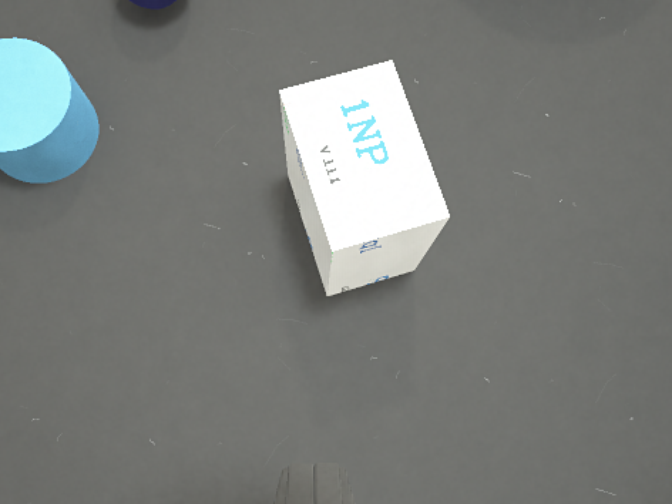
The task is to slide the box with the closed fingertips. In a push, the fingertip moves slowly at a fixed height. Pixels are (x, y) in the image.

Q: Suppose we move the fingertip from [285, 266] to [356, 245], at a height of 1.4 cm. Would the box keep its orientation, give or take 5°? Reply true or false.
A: false
